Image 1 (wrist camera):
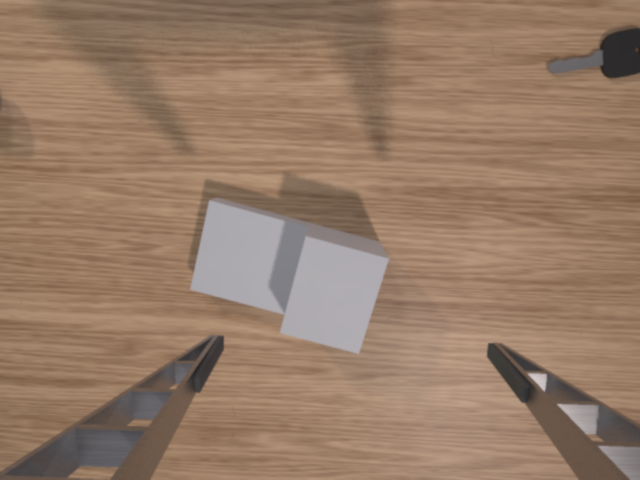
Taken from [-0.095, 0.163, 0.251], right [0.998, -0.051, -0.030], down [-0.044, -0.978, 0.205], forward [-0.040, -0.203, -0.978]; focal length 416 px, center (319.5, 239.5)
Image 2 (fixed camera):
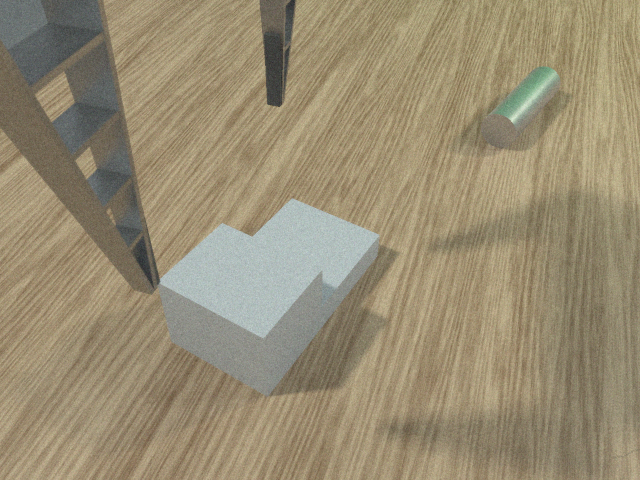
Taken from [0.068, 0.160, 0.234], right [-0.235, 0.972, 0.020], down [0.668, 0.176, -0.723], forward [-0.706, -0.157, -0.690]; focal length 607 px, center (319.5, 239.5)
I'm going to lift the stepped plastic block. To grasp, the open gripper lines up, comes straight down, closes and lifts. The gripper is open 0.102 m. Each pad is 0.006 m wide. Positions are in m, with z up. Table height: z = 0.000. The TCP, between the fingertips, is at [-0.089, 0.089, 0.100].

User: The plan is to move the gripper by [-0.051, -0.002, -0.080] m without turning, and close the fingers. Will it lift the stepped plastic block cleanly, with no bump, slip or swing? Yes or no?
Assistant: No

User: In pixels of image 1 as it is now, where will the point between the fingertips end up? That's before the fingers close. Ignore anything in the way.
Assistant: [260, 290]

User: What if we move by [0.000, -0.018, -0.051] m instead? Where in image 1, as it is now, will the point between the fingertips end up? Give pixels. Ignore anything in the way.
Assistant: [350, 333]

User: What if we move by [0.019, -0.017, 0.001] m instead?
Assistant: [404, 384]
